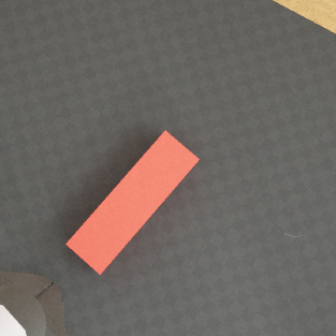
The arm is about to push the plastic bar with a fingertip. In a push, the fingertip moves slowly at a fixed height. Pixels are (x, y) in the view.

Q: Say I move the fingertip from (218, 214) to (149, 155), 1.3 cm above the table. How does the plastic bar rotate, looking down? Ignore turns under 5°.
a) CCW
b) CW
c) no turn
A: a
